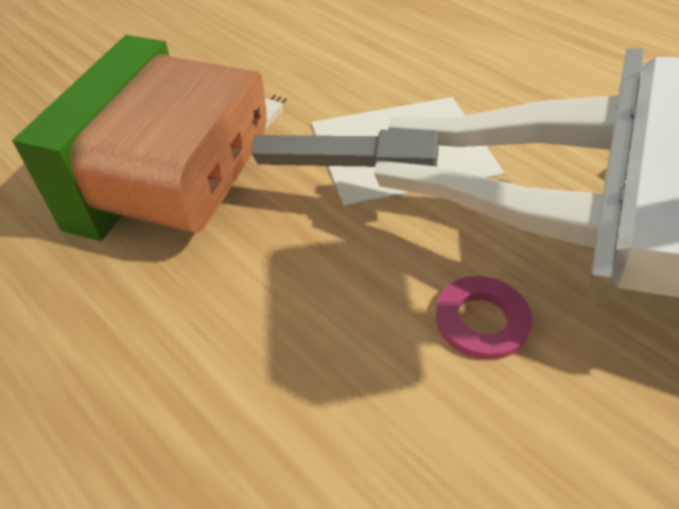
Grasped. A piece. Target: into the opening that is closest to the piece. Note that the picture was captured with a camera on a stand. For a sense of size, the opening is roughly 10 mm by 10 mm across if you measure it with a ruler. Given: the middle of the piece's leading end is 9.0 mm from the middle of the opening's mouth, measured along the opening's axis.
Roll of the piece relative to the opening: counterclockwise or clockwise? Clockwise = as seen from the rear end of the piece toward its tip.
counterclockwise
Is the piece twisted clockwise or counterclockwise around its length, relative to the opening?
counterclockwise
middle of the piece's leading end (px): [255, 149]
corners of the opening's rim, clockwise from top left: [239, 130], [243, 148], [233, 162], [230, 144]
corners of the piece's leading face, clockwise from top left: [254, 134], [261, 146], [257, 164], [250, 153]
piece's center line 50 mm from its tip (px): [369, 151]
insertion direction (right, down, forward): [-0.95, -0.23, 0.22]
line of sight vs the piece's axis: 69°
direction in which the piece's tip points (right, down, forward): [-0.97, -0.05, 0.23]
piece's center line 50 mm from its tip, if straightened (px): [366, 172]
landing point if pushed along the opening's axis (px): [236, 146]
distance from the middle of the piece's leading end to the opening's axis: 0 mm
